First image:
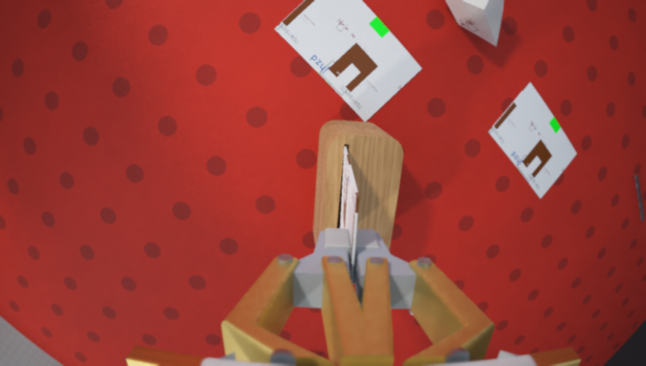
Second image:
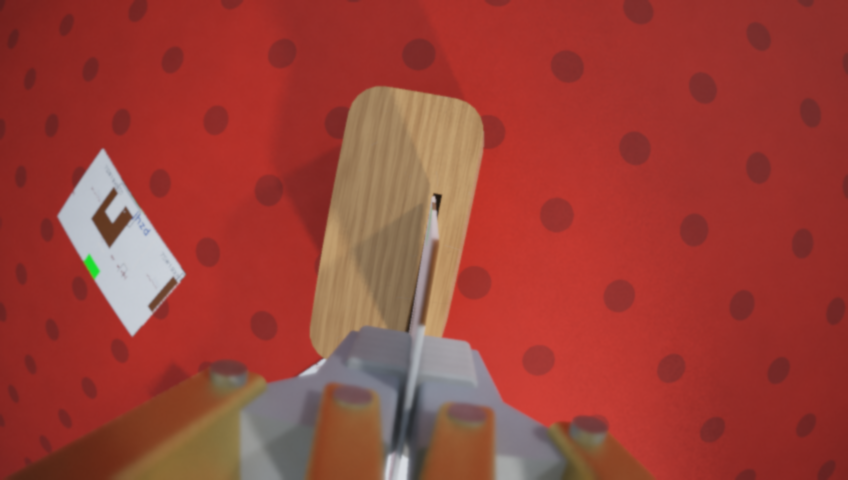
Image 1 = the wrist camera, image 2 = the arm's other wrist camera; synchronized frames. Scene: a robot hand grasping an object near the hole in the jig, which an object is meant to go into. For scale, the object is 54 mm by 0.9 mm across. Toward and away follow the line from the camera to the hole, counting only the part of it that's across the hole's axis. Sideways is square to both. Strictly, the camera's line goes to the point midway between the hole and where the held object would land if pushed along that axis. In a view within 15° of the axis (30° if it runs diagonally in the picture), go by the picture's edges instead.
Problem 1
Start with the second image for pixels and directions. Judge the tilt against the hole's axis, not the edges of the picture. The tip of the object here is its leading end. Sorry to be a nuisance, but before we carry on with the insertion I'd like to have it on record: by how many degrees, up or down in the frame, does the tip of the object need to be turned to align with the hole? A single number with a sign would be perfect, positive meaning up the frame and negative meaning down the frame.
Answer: -4°
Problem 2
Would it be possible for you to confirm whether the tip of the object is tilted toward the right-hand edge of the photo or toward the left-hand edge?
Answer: It is tilted toward the left-hand edge.
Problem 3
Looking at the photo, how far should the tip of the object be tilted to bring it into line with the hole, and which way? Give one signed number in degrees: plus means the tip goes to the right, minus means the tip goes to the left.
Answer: 6°
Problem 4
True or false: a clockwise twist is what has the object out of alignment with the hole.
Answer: False
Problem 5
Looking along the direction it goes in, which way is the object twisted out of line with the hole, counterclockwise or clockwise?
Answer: It's twisted 2° counterclockwise out of line.
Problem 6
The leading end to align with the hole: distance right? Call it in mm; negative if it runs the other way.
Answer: 0.0
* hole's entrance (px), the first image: (342,193)
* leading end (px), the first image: (342,194)
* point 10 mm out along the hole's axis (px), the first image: (345,200)
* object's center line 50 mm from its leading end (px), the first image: (347,230)
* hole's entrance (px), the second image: (419,283)
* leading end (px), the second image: (418,283)
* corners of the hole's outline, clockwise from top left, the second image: (433,192), (442,194), (406,366), (398,364)
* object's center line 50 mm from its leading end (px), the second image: (412,343)
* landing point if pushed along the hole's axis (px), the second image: (419,283)
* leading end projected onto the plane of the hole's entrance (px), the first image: (342,193)
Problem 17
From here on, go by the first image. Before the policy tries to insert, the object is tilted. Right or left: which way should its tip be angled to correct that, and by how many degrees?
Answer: Left, 5 degrees
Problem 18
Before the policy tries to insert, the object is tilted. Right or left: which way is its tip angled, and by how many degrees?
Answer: Right, 5 degrees
